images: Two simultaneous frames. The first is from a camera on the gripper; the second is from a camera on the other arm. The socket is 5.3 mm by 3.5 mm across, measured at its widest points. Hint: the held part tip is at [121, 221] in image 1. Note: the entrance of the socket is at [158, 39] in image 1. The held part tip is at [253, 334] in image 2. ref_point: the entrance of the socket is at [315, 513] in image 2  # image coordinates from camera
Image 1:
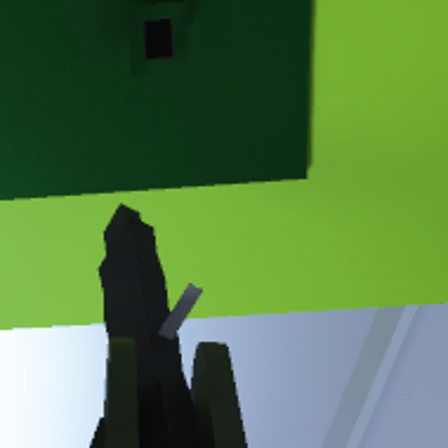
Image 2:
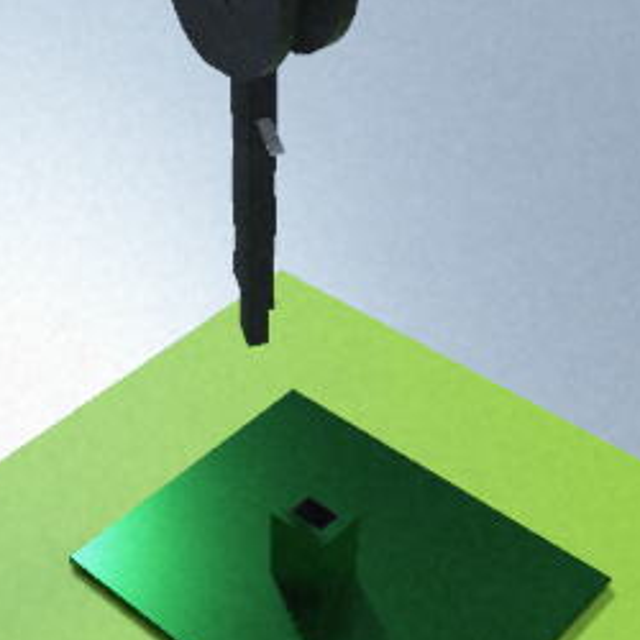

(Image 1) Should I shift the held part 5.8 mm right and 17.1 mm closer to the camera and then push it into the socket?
No. Swing the held part's back end 4° left and 5° farther from the camera, pivoting on its tip. Twist it 33° counterclockwise, as seen from its back end. Then make that move, and push it straight in.
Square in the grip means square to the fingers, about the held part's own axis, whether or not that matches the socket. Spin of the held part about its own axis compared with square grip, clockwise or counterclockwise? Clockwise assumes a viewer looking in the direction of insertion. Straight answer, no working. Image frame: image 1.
Clockwise
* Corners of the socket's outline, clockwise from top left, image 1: [144, 21], [170, 19], [172, 57], [146, 59]
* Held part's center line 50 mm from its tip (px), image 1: [156, 430]
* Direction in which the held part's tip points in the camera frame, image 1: [-0.02, -0.51, 0.86]
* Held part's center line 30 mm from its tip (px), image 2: [253, 155]
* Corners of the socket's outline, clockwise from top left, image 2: [292, 510], [308, 496], [338, 515], [321, 529]
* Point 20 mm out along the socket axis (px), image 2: [318, 407]
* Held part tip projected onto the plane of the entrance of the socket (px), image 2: [255, 432]
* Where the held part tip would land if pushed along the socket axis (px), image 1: [120, 158]
